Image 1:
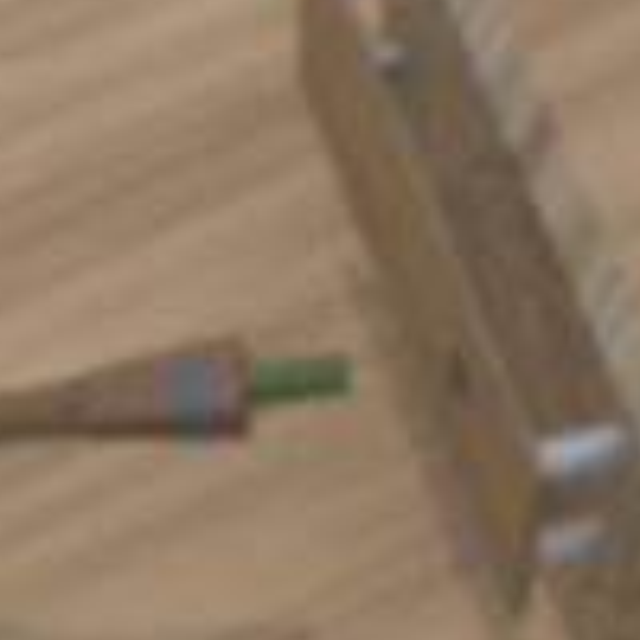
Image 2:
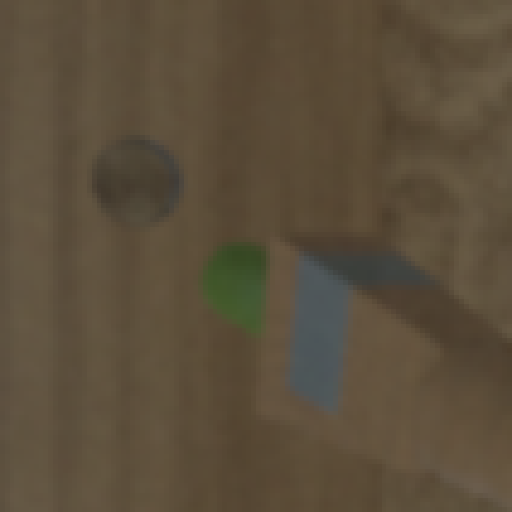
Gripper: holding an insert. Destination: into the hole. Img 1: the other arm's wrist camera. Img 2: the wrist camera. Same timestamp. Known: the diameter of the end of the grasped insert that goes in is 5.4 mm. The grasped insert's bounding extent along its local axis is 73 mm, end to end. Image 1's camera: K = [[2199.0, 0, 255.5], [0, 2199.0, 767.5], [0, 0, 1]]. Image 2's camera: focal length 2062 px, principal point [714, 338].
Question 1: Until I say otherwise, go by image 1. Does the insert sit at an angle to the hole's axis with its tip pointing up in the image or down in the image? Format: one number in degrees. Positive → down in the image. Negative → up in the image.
6
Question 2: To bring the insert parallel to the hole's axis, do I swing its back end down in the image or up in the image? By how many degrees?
down, 6°
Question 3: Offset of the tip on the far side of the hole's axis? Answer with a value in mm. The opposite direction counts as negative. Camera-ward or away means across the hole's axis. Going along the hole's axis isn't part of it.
7.7
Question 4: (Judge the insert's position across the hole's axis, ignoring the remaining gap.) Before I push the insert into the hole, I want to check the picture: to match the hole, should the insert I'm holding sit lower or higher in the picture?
lower
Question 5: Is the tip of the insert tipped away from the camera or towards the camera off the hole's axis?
towards
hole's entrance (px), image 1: [458, 375]
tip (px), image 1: [345, 373]
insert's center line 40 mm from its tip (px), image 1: [33, 414]
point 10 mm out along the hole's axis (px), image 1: [379, 394]
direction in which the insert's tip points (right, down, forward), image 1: [0.98, -0.10, -0.15]
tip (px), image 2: [237, 278]
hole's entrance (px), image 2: [136, 182]
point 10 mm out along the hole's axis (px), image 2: [166, 172]
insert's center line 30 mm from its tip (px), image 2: [448, 398]
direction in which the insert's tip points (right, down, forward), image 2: [-0.58, -0.25, 0.77]
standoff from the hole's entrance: 12.0 mm
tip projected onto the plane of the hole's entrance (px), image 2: [196, 282]
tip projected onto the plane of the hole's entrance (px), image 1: [437, 351]
